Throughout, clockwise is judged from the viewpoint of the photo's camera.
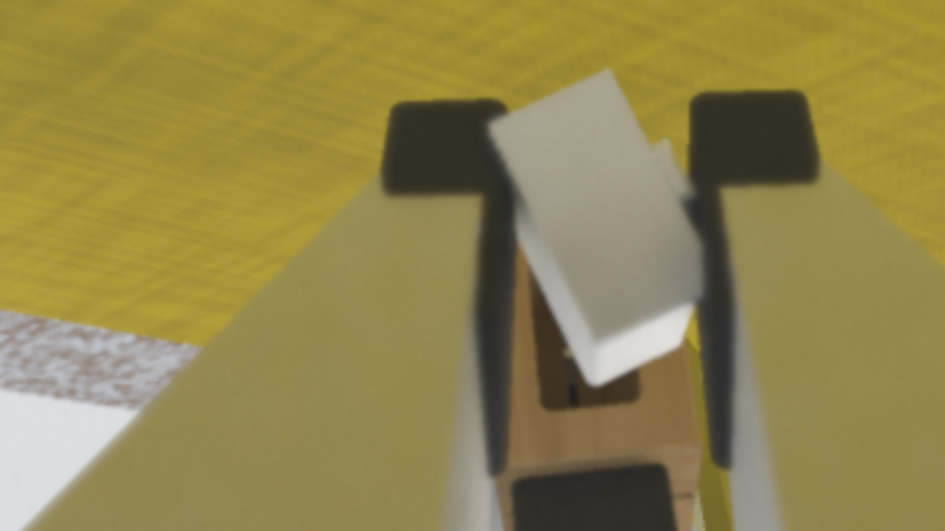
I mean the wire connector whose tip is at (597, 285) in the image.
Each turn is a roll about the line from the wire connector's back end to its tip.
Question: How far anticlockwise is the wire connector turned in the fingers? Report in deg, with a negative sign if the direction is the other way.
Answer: 24
